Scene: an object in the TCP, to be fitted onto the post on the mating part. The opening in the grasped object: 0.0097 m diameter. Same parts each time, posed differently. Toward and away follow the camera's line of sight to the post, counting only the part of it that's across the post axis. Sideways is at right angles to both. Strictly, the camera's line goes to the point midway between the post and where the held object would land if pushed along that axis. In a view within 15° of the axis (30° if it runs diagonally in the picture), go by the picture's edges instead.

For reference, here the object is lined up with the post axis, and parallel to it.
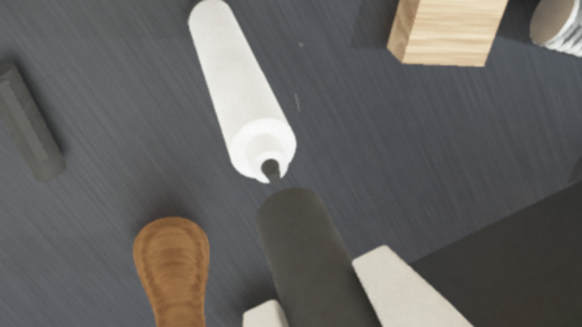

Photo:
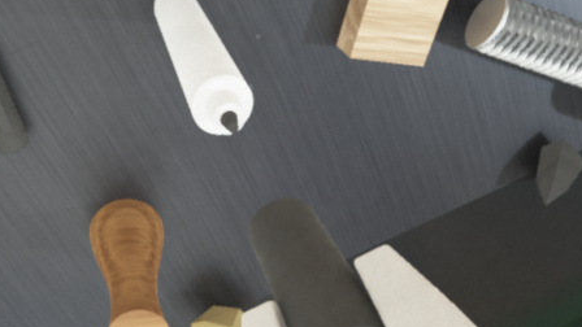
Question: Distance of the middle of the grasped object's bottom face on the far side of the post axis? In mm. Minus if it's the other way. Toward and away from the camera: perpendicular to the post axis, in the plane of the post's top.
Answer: +9.2
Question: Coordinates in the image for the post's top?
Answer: x=233, y=128
